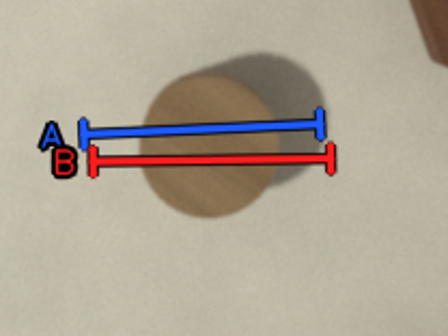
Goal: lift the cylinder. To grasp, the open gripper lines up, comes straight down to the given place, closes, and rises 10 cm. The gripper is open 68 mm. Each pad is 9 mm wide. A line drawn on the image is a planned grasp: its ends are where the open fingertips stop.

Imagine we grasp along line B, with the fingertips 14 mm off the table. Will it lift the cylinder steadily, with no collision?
Yes
